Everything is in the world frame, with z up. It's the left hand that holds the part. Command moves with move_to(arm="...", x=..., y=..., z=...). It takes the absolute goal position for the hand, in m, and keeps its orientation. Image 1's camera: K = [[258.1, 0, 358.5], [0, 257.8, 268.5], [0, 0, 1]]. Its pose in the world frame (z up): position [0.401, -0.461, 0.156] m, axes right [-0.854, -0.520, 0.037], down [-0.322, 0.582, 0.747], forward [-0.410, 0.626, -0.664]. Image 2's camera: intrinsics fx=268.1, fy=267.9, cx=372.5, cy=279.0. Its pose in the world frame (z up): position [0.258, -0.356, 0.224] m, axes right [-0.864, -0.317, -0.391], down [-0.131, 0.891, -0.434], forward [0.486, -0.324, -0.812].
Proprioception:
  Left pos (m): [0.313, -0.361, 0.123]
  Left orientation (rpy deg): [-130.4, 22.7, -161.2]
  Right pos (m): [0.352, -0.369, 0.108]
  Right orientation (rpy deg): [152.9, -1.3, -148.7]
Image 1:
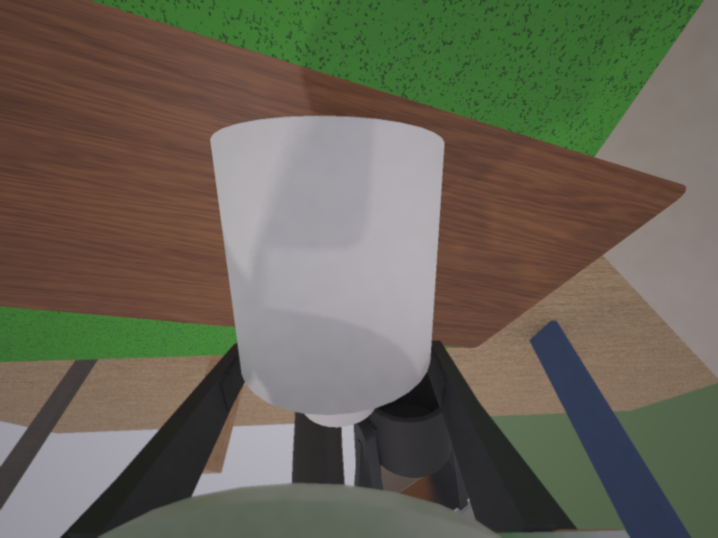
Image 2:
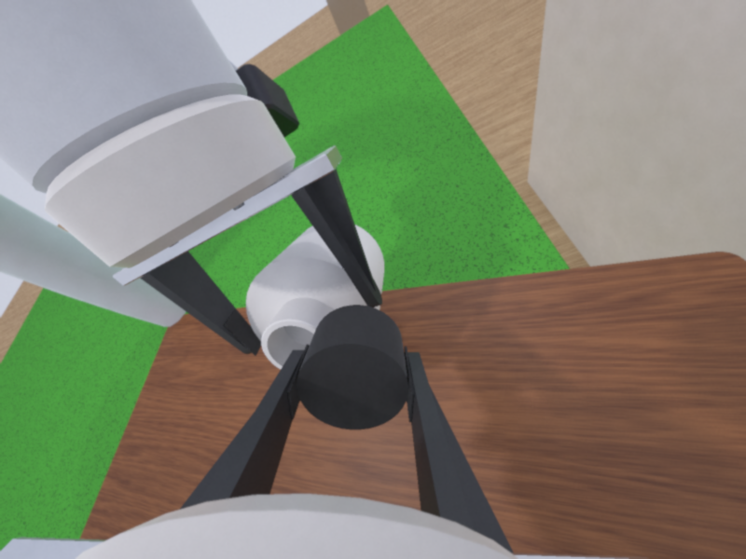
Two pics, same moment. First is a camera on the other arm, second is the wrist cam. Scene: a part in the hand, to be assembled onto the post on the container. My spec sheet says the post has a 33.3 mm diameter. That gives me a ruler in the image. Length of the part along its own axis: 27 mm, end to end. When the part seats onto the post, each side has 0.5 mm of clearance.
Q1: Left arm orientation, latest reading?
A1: [-130.4, 22.7, -161.2]

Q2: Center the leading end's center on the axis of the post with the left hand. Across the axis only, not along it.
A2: move_to(arm="left", x=0.340, y=-0.349, z=0.128)
